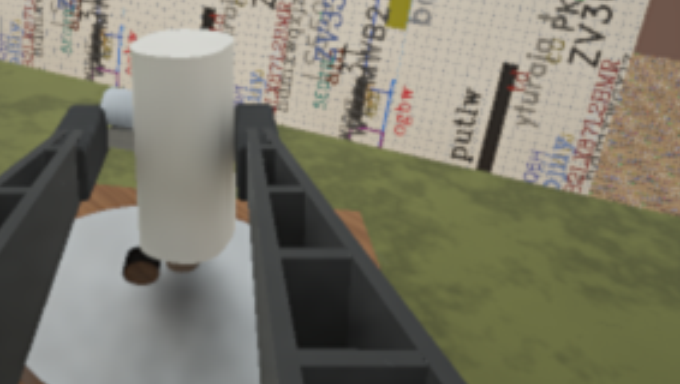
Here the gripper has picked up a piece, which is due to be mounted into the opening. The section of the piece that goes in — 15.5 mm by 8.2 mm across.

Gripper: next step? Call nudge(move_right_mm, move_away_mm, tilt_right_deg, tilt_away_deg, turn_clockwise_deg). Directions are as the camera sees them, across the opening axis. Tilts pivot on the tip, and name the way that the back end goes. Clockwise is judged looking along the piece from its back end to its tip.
nudge(-11.1, -0.1, 7, -2, -20)
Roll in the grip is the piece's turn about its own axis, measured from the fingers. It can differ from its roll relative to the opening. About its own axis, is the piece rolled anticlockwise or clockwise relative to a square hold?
clockwise
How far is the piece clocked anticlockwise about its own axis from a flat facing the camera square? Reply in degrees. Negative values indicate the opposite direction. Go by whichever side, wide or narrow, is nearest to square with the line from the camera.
-23
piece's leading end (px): (188, 256)
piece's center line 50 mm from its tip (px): (183, 62)
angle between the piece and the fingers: 90°
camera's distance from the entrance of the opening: 17.7 cm
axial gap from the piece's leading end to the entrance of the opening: 4 mm
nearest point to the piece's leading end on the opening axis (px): (143, 252)
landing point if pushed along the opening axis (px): (186, 268)
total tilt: 7°
